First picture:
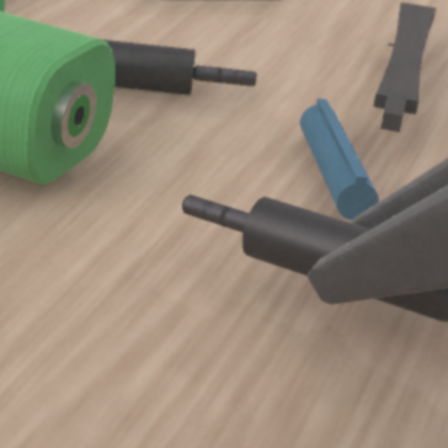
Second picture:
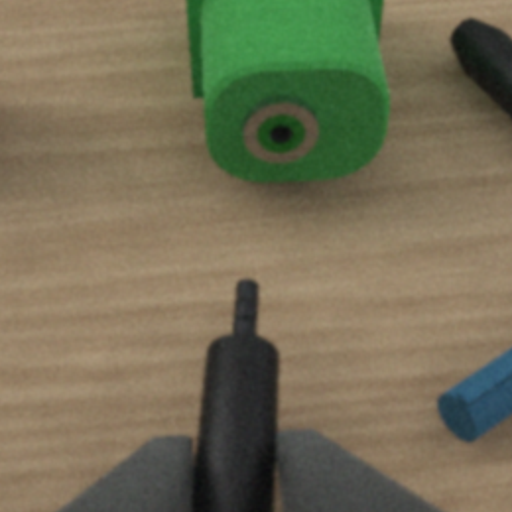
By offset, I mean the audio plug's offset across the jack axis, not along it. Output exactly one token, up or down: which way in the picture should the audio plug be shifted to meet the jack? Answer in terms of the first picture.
up

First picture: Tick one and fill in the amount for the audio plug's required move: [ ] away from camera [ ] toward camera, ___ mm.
Away from camera, 3 mm

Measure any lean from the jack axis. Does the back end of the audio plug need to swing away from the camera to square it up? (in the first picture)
Yes

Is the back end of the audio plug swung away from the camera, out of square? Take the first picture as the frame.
No
